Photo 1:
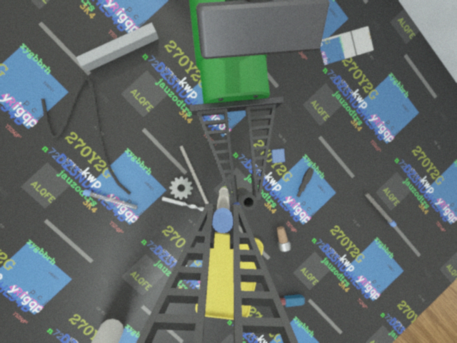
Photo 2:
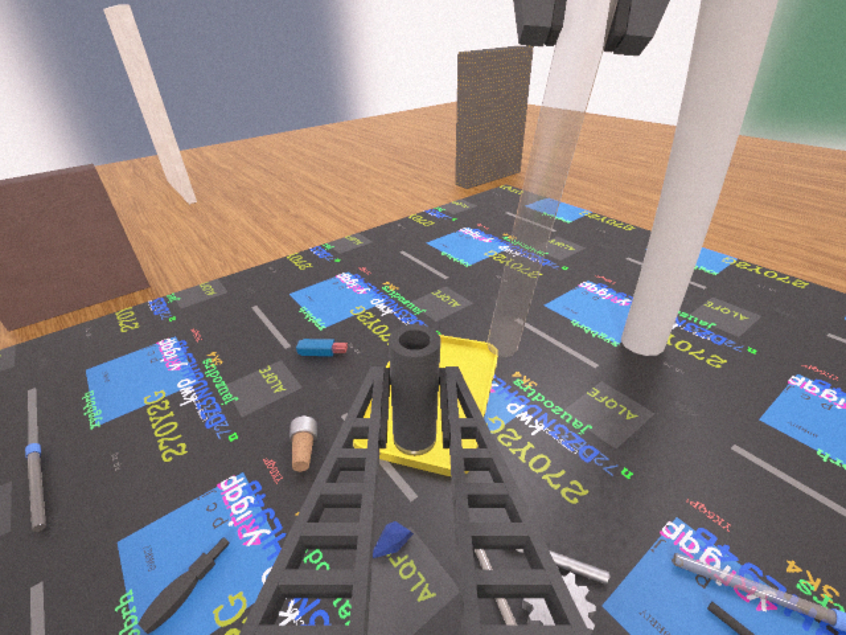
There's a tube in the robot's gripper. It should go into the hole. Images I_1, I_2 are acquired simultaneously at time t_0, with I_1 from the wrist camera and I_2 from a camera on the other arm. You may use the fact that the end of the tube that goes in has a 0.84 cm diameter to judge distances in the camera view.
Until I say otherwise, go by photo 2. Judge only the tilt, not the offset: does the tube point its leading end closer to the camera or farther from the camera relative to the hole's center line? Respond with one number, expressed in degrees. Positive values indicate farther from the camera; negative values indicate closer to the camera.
0

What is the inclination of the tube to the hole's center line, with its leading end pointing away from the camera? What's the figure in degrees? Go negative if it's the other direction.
0

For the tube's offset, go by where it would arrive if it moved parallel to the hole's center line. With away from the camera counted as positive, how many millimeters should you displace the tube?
11.9 mm

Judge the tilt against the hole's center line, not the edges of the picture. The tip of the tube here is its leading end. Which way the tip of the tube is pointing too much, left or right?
It points too much to the left.

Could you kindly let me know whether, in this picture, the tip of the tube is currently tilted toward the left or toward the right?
The tip is tilted toward the left.

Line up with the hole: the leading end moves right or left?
left

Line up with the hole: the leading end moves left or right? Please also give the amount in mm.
left, 25.5 mm

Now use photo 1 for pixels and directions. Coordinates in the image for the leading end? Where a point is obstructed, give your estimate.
(223, 191)

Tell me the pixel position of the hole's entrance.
(248, 202)

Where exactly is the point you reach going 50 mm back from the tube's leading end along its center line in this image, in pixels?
(223, 202)

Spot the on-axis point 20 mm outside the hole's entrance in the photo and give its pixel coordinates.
(252, 207)

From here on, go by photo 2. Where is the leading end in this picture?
(501, 347)

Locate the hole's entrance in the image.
(414, 339)

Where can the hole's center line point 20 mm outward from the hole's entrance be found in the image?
(414, 285)

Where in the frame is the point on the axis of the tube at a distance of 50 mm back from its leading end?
(549, 163)

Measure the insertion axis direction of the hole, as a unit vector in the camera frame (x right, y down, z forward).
[0.00, 0.81, 0.59]

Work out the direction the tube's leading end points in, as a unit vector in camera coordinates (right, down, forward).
[-0.08, 0.80, 0.59]

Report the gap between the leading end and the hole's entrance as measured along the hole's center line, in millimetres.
9.2 mm

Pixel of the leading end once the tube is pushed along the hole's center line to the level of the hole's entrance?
(497, 372)

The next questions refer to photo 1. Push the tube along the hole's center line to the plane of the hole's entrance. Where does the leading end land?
(223, 190)

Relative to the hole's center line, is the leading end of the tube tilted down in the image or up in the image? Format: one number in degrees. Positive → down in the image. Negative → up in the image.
0
